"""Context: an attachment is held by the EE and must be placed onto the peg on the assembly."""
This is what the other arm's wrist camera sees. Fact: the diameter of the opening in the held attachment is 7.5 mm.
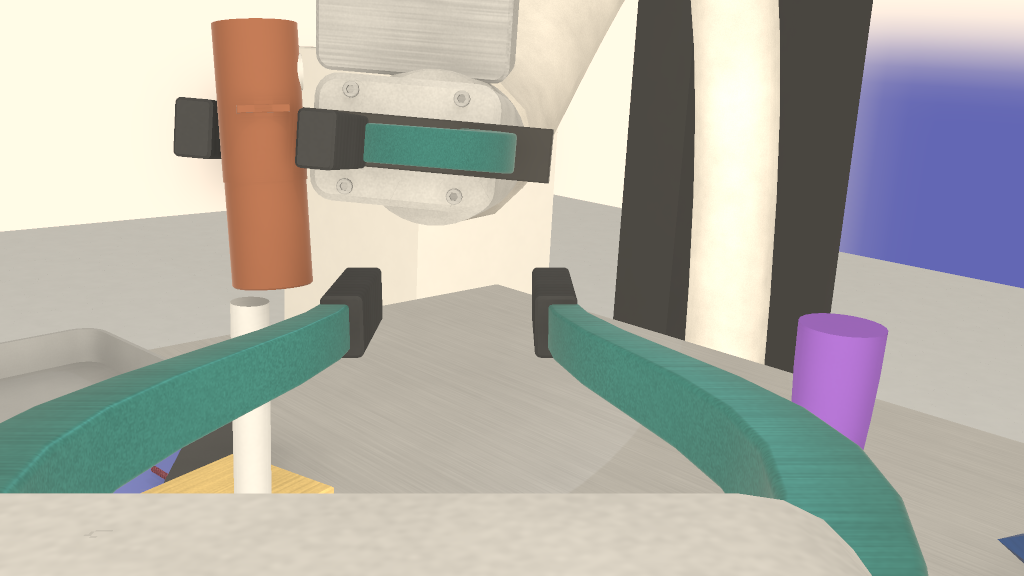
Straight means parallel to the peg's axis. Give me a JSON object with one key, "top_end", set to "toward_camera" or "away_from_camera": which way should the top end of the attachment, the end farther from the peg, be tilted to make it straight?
{"top_end": "toward_camera"}
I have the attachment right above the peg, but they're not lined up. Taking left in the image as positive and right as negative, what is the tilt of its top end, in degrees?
3°
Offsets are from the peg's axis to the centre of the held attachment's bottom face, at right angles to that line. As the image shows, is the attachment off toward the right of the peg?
Yes
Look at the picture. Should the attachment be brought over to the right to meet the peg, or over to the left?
left
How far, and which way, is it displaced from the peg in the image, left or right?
4 mm right
